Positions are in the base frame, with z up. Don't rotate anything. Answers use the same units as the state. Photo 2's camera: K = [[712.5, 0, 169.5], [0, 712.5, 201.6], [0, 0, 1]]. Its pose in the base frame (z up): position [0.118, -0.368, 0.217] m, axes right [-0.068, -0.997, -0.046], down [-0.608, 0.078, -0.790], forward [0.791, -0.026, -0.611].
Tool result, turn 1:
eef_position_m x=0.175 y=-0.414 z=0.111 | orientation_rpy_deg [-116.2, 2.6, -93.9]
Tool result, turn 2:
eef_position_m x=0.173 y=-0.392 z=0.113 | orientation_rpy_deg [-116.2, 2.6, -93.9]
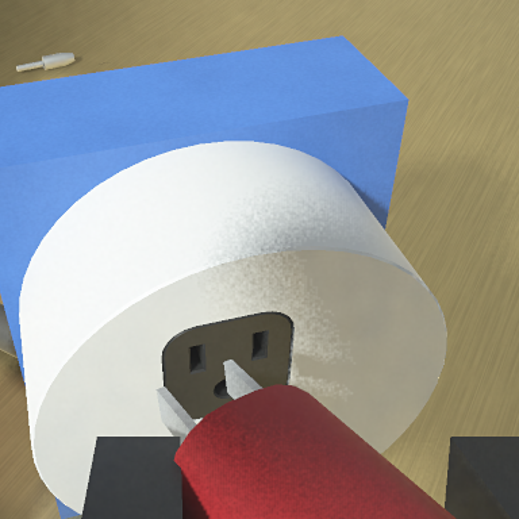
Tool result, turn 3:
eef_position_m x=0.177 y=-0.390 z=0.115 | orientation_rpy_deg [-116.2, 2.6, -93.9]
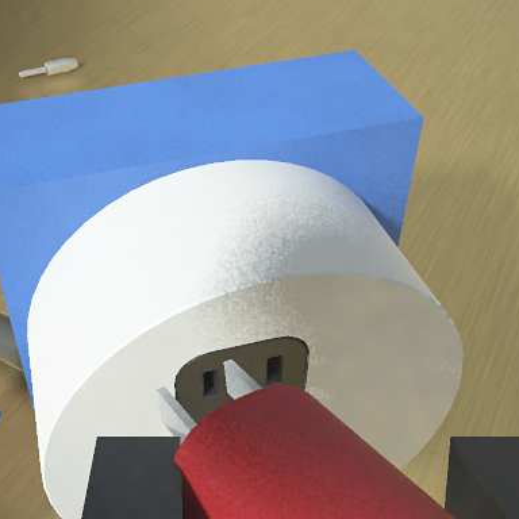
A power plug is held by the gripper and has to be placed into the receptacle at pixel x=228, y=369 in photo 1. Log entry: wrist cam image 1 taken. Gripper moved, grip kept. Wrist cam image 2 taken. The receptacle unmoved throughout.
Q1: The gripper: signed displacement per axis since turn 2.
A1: x=0.004 y=0.002 z=0.002
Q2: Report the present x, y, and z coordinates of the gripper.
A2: x=0.177 y=-0.390 z=0.115
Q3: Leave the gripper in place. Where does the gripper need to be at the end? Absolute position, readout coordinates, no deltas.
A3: x=0.177 y=-0.390 z=0.115
